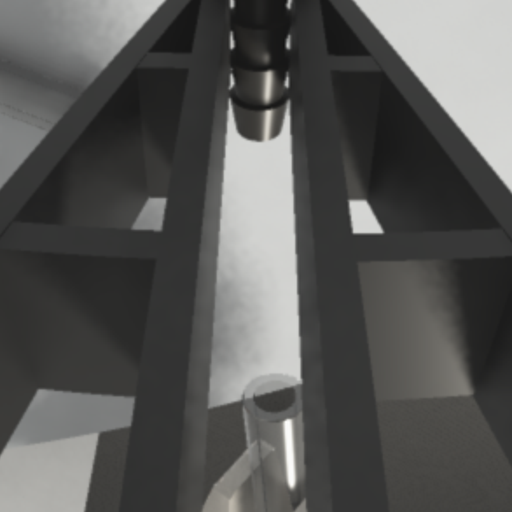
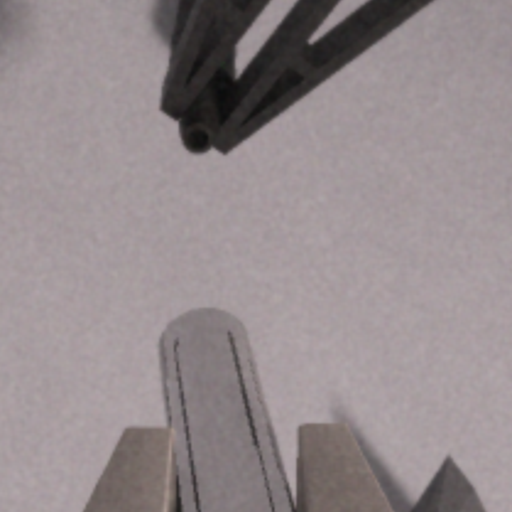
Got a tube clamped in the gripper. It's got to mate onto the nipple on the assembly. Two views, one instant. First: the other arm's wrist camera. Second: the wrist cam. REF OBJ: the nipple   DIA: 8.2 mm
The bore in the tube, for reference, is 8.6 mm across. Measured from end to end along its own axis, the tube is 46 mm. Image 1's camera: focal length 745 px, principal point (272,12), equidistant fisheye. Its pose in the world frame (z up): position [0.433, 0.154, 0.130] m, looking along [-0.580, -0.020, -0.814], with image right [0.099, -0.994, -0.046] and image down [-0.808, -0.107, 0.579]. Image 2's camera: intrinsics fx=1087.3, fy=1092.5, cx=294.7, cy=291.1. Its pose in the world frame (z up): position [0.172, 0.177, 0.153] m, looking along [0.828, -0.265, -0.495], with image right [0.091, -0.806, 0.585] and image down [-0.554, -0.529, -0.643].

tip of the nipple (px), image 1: (259,127)
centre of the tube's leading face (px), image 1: (274,396)
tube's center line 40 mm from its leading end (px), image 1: (282,496)
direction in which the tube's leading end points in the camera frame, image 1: [-0.04, -0.93, -0.37]
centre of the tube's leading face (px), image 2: (204,347)
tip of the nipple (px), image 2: (198,138)
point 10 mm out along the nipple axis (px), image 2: (197,160)
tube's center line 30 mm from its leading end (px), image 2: (229,478)
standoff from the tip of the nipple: 69 mm
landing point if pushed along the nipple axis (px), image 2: (210,152)
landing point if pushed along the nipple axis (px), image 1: (284,124)
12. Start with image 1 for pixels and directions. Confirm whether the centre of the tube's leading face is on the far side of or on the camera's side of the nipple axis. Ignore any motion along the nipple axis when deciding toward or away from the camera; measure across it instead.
far side
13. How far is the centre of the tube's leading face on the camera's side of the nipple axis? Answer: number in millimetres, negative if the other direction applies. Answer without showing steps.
-1
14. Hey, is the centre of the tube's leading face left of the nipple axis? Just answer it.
no
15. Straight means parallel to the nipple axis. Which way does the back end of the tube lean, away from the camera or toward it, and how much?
Toward the camera, 6 degrees.
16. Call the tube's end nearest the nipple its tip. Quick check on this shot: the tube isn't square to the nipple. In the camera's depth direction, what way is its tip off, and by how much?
Away from the camera, 6°
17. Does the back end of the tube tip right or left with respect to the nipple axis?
right
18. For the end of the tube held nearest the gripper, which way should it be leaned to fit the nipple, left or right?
left
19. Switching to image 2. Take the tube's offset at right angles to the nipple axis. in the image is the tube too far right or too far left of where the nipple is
too far right
